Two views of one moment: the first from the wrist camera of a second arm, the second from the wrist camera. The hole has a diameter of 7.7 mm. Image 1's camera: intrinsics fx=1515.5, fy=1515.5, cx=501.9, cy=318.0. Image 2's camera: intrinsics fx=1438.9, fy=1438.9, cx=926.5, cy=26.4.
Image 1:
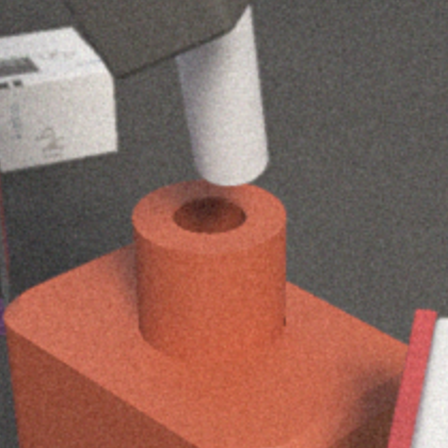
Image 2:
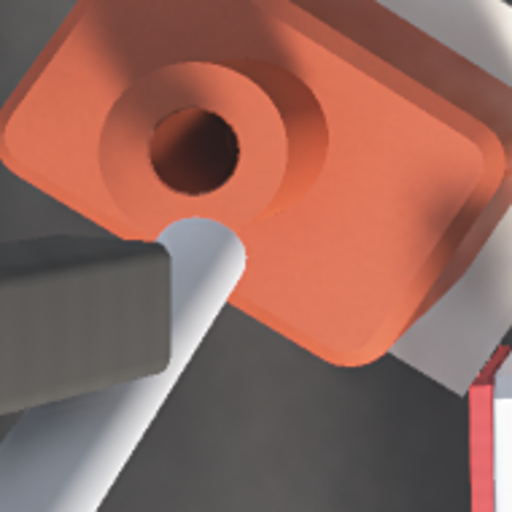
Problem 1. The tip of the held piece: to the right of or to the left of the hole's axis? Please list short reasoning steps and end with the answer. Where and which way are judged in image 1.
Tip at (231, 158), hole at (209, 215)
Gap along the axis ≈ 11.2 mm
Pushed straight in, it lands at (233, 256)
Its miss has a component of 22.5 px right
Scale that way ≈ 9.68 px/mm
Offset = 22.5 / 9.68 = 2.3 mm
Final answer: right
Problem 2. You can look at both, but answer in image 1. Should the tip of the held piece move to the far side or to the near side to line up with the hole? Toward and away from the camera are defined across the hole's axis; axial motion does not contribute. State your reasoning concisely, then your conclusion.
Image 1: tip at (231, 158), hole at (209, 215)
Image 2: tip at (200, 255), hole at (193, 151)
Let g be the gap along the axis, d the offset away from image 1's camera, and s the offset to the right in image 1
s ≈ 2.3 mm
In image 1 it looks 5.5 mm out along the axis: 0.87 g + 0.49 d = 5.5
In image 2 it looks 8.5 mm across the axis (down is positive): -1.0 d - 0.01 s = 8.5
Solving: g = 11.1 mm, d = -8.5 mm
Final answer: far side
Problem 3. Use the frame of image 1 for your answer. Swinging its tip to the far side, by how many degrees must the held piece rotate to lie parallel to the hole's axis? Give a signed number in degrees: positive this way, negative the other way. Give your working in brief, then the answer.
If it were straight, the held piece would be seen about 63° from end-on
It's seen about 43° from end-on
Its rear end leans 63 - 43 = 20° to the near side, so its tip points to the far side
Final answer: -20
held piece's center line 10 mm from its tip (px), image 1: (220, 85)
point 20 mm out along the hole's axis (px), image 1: (204, 40)
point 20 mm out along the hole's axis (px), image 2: (99, 173)
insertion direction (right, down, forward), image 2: [-0.14, 0.00, 0.99]
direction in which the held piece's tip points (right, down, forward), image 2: [-0.13, -0.35, 0.93]
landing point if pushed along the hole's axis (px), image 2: (244, 236)
